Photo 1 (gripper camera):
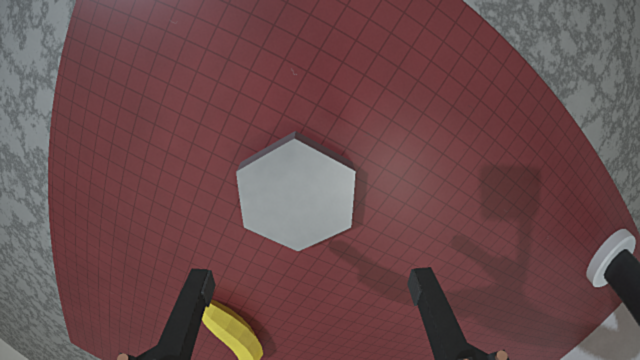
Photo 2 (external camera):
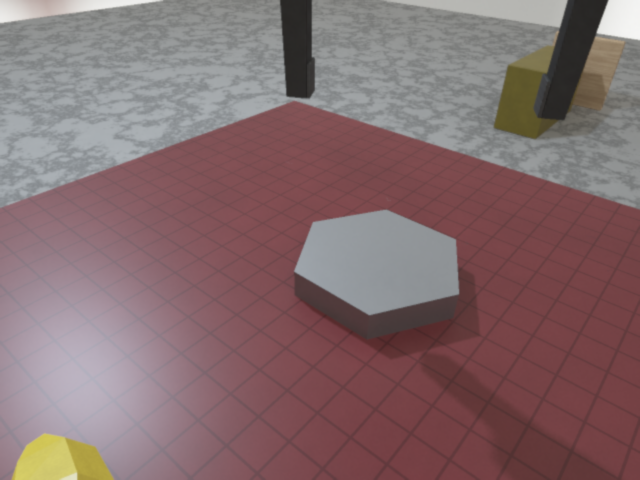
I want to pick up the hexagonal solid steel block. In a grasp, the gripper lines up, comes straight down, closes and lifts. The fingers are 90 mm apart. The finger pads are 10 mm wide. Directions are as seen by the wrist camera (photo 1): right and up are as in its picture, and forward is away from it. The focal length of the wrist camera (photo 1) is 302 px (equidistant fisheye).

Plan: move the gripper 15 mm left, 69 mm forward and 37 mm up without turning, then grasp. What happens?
It's held firmly, and lifts cleanly.

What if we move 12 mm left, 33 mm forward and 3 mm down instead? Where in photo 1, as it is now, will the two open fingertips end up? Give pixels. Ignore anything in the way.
[214, 263] and [372, 264]
